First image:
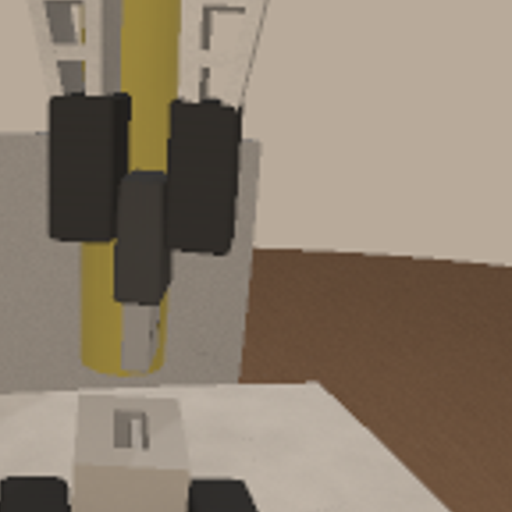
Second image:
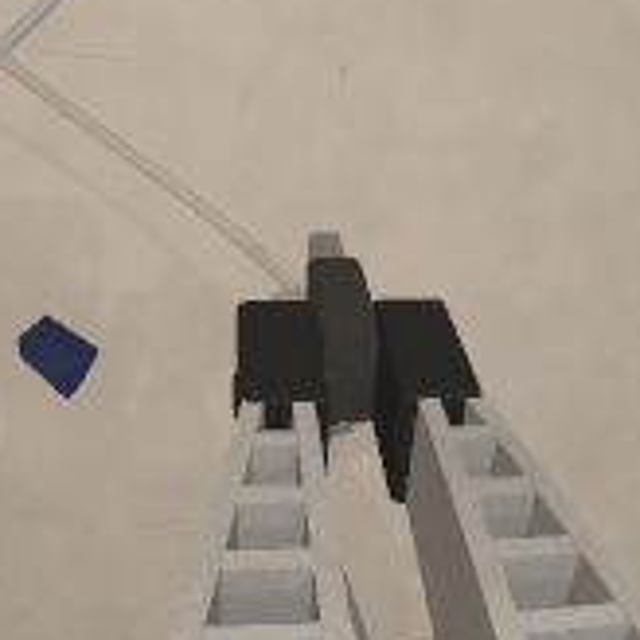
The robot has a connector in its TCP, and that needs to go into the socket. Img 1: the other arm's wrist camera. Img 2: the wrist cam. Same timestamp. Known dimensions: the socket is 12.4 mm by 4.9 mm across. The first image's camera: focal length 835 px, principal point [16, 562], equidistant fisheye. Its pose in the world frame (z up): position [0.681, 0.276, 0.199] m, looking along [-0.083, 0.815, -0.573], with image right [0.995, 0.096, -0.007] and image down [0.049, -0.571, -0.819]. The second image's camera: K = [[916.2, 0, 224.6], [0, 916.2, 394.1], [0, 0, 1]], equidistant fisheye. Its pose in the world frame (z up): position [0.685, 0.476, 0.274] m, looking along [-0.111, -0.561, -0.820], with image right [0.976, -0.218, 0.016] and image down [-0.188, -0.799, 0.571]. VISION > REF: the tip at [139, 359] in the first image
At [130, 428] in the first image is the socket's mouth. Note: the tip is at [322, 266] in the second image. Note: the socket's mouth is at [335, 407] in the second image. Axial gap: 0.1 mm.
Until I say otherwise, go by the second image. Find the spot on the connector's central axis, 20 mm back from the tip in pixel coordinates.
[338, 333]
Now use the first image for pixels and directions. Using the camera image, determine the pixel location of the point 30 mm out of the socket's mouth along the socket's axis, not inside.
[143, 218]
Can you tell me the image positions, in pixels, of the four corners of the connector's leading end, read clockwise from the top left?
[132, 346], [157, 349], [147, 373], [120, 370]
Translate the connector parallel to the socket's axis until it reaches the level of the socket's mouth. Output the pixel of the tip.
[139, 360]
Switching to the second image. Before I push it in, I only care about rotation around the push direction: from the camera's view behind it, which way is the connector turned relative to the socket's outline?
Clockwise
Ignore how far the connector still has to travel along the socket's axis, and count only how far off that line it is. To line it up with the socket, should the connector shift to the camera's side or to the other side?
the other side
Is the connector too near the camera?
Yes
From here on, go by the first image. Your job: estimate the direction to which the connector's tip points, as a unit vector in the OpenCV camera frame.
[0.01, 0.82, 0.58]
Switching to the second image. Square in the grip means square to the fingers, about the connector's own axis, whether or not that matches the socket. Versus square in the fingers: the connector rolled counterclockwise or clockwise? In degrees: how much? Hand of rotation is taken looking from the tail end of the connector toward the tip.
0°
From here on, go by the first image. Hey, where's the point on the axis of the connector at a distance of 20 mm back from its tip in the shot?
[145, 245]
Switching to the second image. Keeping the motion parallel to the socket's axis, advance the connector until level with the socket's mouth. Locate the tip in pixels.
[322, 265]
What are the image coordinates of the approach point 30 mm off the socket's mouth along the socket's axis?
[360, 527]
